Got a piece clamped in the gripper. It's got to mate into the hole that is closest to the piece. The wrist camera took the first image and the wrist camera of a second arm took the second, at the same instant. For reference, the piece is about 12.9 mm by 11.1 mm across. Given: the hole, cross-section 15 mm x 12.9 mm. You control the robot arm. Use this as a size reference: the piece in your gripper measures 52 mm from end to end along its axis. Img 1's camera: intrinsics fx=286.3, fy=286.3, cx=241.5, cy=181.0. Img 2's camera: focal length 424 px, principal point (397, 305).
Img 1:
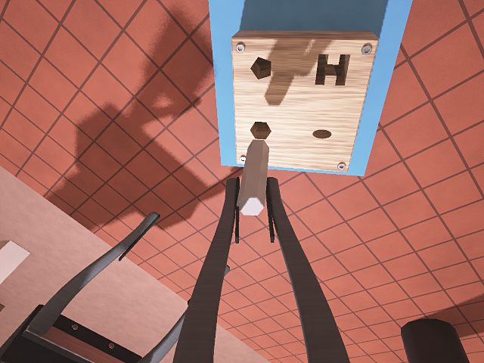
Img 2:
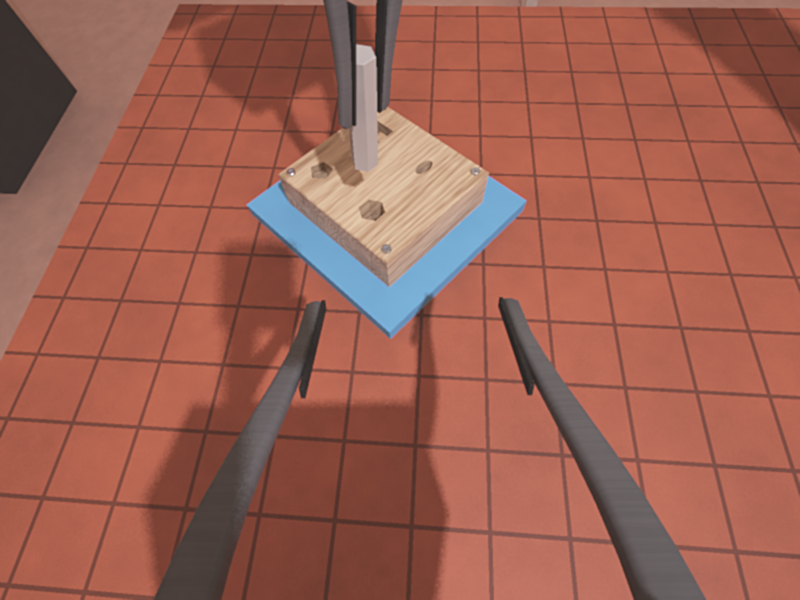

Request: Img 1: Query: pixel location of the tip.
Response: (258, 147)

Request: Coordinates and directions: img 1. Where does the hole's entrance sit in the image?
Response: (260, 130)

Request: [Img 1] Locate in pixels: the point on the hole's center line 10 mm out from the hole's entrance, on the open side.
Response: (258, 137)

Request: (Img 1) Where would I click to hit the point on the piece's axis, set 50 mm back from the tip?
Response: (250, 203)

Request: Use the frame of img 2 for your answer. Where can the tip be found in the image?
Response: (364, 162)

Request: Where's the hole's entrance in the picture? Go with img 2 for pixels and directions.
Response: (371, 210)

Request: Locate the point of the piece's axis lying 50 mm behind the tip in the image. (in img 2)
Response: (359, 59)

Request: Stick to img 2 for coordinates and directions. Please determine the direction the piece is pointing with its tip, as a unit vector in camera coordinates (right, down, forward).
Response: [-0.02, 0.46, 0.89]

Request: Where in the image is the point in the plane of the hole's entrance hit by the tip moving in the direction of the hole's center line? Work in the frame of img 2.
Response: (370, 204)

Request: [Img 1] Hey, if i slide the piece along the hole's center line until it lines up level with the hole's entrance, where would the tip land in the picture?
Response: (264, 126)

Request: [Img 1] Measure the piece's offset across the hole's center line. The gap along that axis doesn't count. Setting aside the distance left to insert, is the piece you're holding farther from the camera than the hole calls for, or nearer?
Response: Nearer

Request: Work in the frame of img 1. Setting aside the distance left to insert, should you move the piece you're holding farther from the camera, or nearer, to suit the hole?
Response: Farther

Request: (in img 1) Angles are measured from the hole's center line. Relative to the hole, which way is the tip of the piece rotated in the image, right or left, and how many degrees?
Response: Left, 3.4 degrees

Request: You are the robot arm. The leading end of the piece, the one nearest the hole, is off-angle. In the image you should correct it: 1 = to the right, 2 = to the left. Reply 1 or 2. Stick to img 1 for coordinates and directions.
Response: 1

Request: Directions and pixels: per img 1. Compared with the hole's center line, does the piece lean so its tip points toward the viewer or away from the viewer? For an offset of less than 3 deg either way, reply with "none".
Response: none

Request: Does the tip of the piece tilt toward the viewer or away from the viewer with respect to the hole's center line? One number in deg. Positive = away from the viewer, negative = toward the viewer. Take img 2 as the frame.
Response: -1.0

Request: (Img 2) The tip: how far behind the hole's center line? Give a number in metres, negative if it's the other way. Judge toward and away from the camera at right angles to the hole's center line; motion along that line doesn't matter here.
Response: 0.004

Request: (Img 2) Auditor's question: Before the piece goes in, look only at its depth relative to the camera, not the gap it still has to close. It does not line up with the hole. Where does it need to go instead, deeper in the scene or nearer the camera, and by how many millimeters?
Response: Nearer the camera, 4 mm
